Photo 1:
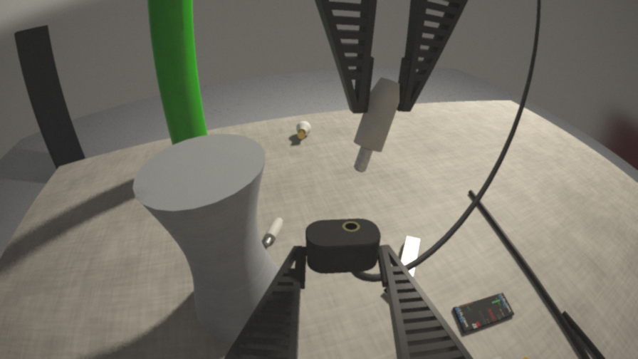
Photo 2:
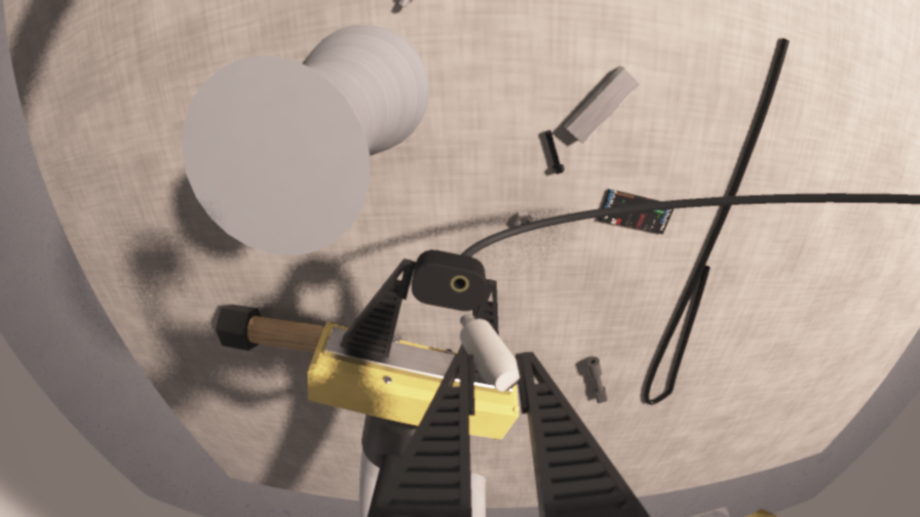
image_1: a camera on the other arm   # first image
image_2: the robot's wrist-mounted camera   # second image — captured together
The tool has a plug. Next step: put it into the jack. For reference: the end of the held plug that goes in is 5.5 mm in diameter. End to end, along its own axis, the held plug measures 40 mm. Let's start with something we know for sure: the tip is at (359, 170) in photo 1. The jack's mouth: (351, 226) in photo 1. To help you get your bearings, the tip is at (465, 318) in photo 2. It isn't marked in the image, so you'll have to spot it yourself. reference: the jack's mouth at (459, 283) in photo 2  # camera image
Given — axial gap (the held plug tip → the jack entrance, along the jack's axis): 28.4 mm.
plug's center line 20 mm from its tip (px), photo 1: (374, 126)
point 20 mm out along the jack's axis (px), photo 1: (353, 188)
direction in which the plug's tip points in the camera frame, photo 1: [-0.29, 0.90, 0.33]
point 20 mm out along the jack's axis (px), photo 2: (460, 307)
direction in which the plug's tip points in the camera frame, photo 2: [-0.32, -0.39, 0.86]
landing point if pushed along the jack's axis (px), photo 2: (464, 284)
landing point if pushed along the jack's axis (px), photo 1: (355, 225)
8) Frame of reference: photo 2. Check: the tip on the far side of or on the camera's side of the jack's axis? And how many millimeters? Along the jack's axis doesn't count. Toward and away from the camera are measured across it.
0.2 mm to the far side
